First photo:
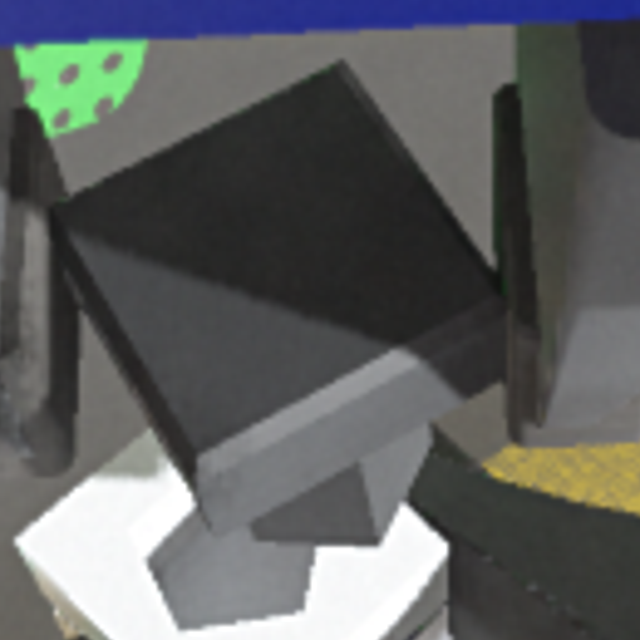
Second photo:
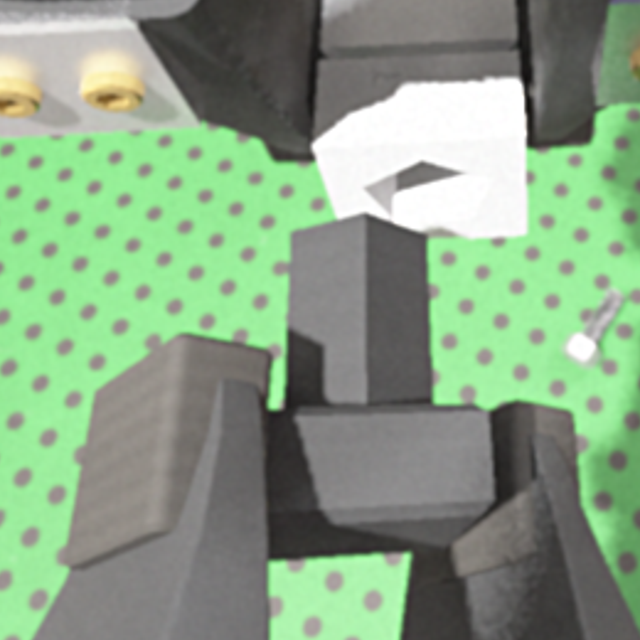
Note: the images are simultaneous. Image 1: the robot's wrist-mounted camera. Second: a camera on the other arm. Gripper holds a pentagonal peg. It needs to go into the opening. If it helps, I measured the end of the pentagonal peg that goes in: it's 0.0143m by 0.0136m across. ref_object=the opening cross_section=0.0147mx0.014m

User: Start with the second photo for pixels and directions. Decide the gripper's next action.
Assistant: Swing the pentagonal peg's back end 2.1 degrees left and 2.6 degrees toward the camera, pivoting on its tip. Turn it 14.3 degrees counterclockwise, as seen from its back end. Shift the pentagonal peg 7.6 mm right and 2.1 mm away from the camera. Then slide it straight in.
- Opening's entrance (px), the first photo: (232, 543)
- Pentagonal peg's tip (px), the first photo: (328, 465)
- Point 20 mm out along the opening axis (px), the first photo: (201, 426)
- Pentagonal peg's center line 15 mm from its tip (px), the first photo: (302, 367)
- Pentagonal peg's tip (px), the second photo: (357, 241)
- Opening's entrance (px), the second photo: (428, 194)
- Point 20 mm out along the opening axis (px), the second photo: (429, 364)
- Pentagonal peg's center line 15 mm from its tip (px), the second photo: (357, 381)
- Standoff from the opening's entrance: 7.1 mm
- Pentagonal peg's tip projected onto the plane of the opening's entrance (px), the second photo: (360, 184)
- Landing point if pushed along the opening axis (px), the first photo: (334, 504)
